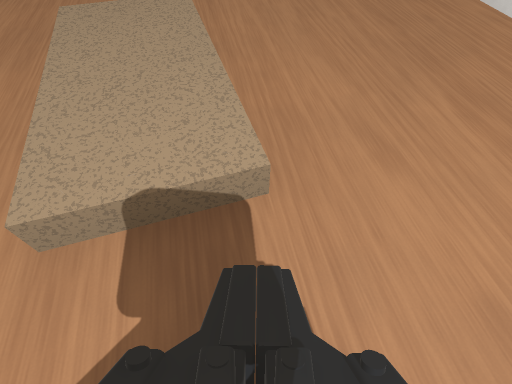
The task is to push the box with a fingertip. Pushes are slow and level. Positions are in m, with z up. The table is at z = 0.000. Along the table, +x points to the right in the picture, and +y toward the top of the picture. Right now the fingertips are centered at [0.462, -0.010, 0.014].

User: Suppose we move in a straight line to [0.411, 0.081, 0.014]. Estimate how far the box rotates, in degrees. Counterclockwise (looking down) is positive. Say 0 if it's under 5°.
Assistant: 0

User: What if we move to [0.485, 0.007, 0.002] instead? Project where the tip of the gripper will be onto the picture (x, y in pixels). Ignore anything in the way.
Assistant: [315, 261]

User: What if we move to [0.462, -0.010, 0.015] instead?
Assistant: [256, 292]

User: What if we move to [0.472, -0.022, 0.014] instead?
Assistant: [289, 334]
